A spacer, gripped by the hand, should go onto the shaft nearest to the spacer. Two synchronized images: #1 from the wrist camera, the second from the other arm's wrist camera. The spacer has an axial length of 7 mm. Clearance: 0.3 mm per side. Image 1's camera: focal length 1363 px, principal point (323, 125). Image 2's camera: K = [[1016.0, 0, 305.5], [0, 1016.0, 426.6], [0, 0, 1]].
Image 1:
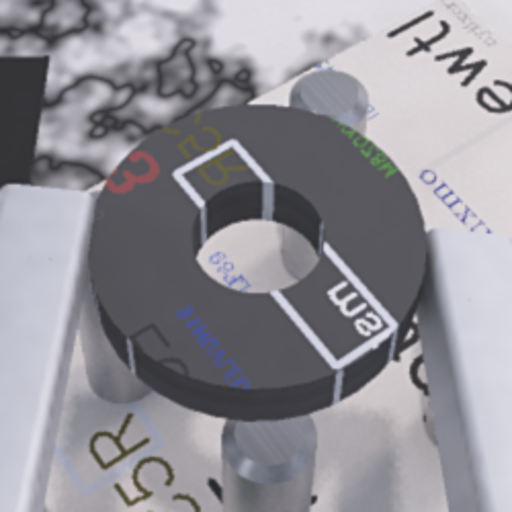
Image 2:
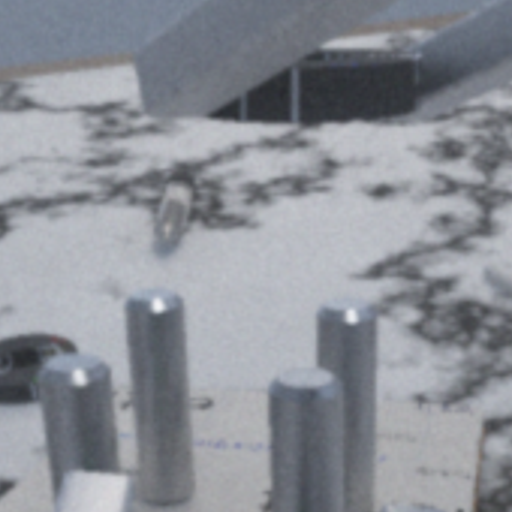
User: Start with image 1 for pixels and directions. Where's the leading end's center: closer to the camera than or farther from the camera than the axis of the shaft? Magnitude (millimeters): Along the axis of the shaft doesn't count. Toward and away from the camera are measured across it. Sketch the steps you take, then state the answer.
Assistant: Image 1: leading end at (257, 273), shaft at (269, 432)
Image 2: leading end at (303, 108), shaft at (305, 377)
Let g be the gap along the axis, d the offset away from image 1's camera, and s the offset to the right in image 1
s ≈ -2.0 mm
In image 1 it looks 16.3 mm out along the axis: 0.43 g + 0.9 d + 0.01 s = 16.3
In image 2 it looks 39.3 mm out along the axis: 0.93 g + 0.28 d + 0.24 s = 39.3
Solving: g = 43.6 mm, d = -2.7 mm
=> 2.7 mm closer
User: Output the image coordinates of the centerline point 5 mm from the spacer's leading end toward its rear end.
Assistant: (258, 247)
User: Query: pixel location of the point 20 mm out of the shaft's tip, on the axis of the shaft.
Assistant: (272, 359)
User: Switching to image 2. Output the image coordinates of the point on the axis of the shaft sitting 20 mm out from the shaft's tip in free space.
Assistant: (303, 259)
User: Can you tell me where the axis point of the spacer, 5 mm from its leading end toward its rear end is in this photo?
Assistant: (302, 72)
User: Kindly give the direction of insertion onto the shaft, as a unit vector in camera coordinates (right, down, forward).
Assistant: [0.01, 0.91, 0.41]
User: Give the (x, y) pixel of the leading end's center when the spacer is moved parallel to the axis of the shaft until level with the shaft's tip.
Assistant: (306, 384)
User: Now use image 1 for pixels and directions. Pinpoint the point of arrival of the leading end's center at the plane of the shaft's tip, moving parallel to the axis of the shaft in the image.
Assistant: (253, 451)
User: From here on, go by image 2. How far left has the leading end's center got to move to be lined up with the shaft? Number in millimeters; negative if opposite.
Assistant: +0.2
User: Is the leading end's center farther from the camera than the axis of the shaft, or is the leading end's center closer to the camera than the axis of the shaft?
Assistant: Closer
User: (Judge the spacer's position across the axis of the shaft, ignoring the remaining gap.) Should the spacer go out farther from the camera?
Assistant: Yes
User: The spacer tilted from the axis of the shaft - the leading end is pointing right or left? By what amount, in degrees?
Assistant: 0 degrees
